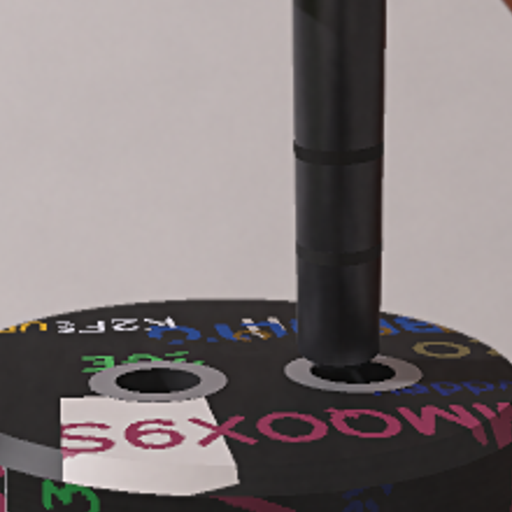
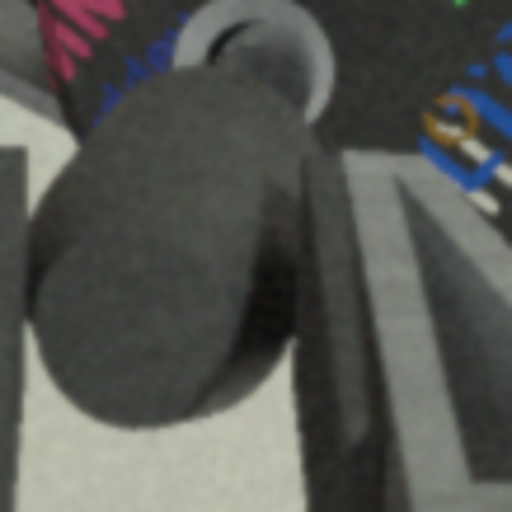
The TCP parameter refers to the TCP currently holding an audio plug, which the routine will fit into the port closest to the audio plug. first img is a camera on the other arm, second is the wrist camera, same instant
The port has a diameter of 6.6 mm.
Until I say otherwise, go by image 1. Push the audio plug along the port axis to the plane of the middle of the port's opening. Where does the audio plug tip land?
(338, 369)
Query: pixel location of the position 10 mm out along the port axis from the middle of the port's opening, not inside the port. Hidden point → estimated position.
(355, 244)
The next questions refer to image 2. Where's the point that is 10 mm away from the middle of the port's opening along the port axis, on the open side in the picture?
(249, 128)
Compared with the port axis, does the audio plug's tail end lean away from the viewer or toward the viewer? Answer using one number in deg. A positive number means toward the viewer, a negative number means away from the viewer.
9
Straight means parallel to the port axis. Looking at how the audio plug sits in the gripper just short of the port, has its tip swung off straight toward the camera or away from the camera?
Its tip has swung 9° away from the camera.
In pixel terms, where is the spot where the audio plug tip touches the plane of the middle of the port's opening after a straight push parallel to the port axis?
(270, 63)
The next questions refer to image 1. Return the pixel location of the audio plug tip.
(338, 358)
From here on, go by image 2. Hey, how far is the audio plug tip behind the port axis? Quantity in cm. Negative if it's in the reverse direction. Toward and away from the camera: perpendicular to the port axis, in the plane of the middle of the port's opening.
-0.04
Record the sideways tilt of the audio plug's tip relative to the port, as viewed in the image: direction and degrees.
Right, 6°
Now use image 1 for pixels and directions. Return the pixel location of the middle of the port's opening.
(352, 371)
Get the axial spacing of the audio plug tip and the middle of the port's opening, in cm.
0.09 cm
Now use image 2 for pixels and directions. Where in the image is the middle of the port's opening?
(253, 67)
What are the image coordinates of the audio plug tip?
(270, 69)
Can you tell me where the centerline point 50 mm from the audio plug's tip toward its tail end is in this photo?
(142, 309)
